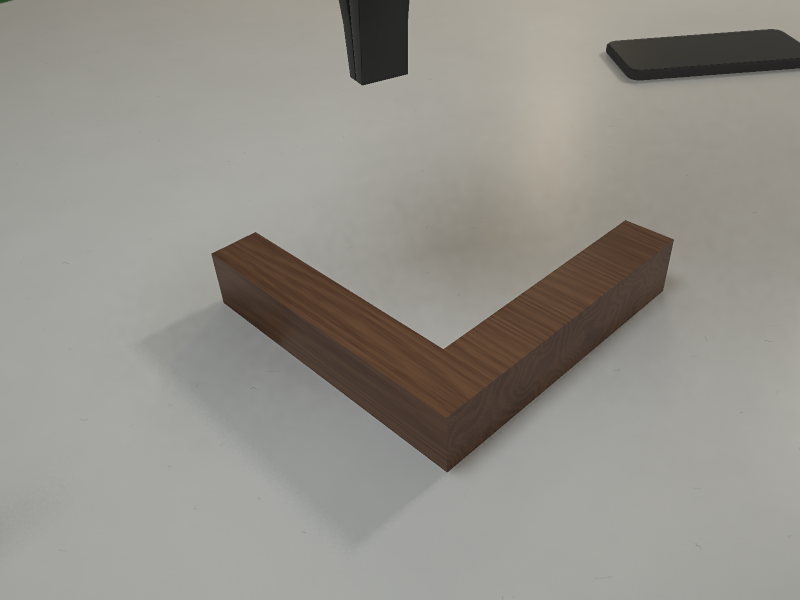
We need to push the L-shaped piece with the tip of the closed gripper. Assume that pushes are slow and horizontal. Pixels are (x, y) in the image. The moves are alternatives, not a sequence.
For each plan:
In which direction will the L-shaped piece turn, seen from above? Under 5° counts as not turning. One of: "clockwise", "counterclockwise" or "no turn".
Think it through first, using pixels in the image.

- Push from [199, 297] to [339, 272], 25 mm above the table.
Center of mass: [441, 327]
Looking along the push, its line passes 41 mm left of the center of mass.
Pushing on the left turns it clockwise.
Answer: clockwise

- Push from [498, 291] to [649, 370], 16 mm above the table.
Center of mass: [441, 327]
Looking along the push, its line passes 35 mm left of the center of mass.
Pushing on the left turns it clockwise.
Answer: clockwise
